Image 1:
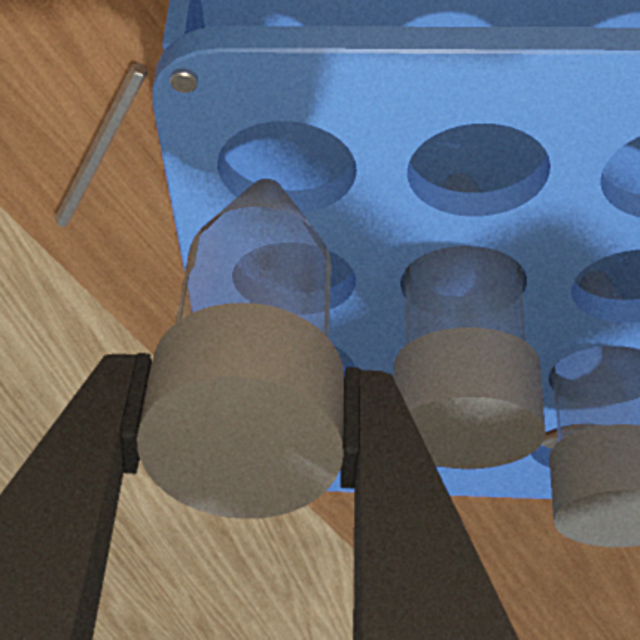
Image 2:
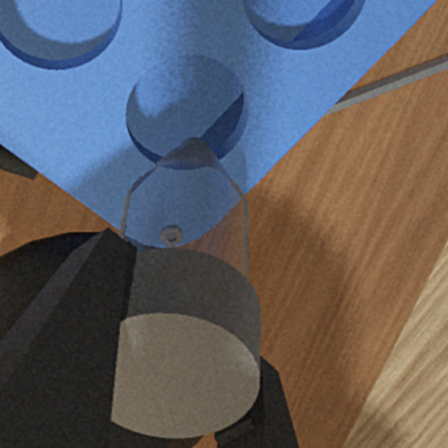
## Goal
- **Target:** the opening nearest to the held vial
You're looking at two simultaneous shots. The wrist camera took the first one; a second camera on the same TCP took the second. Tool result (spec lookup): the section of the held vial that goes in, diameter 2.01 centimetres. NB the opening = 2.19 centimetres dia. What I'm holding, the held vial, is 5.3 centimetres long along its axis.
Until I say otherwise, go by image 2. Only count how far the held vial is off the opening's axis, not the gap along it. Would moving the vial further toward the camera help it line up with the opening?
Yes

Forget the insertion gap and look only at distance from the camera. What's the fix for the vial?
Move it toward the camera.

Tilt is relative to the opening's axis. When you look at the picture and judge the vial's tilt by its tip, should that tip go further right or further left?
The tip should go further left.

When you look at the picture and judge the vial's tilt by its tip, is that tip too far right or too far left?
The tip is too far right.

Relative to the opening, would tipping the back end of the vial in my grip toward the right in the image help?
Yes

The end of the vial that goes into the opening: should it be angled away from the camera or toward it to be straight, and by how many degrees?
Away from the camera, 7°

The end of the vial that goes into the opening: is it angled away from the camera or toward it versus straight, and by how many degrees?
Toward the camera, 7°

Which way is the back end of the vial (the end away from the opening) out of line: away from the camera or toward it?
Away from the camera
